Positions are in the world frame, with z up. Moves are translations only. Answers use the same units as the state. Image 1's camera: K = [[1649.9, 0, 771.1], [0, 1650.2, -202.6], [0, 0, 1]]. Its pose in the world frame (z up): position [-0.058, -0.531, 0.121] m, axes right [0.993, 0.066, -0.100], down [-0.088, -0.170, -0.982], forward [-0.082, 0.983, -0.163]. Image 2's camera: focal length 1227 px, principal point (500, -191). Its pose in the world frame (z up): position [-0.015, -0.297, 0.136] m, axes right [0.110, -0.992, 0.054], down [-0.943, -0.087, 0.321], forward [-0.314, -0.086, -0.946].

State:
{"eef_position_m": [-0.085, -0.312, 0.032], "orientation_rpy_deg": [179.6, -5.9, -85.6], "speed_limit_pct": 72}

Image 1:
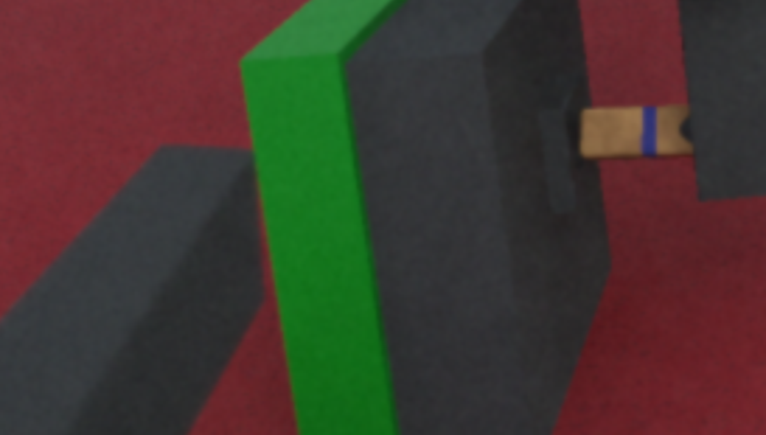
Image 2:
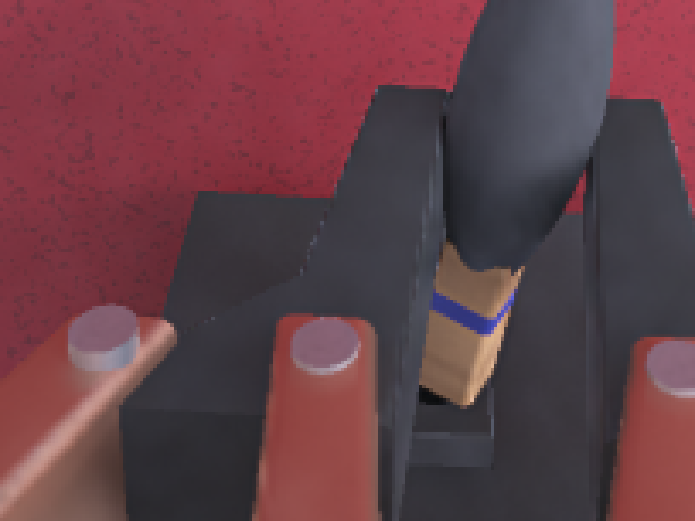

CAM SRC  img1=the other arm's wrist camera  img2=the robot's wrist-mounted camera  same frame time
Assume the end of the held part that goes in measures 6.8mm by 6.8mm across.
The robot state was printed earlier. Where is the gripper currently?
[-0.085, -0.312, 0.032]
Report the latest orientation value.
[179.6, -5.9, -85.6]
